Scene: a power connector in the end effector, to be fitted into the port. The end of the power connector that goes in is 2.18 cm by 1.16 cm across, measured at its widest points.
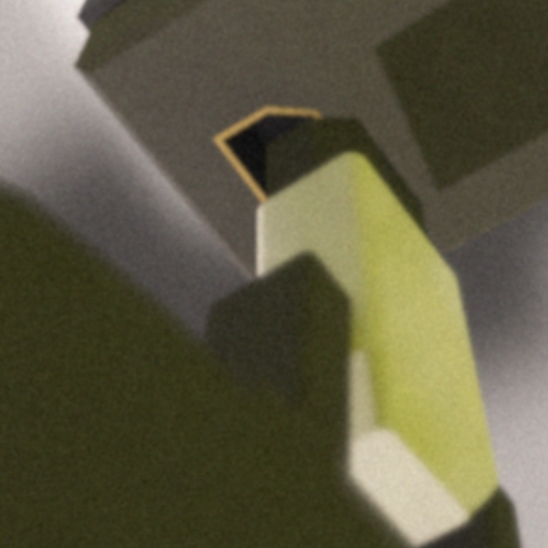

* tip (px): (353, 183)
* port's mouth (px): (308, 183)
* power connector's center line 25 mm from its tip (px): (366, 299)
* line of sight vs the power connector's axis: 31.5°
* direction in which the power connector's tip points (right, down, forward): [-0.12, -0.66, 0.74]
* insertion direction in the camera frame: [-0.08, -0.61, 0.79]
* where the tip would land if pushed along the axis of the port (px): (352, 159)
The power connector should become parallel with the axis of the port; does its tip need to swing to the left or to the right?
right
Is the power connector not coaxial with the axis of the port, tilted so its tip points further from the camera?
no
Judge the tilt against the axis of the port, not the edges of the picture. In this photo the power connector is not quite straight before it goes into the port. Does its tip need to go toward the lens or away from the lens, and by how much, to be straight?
Away from the lens, 3.8°
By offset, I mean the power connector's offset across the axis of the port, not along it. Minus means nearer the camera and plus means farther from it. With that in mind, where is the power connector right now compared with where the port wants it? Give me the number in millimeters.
-4 mm
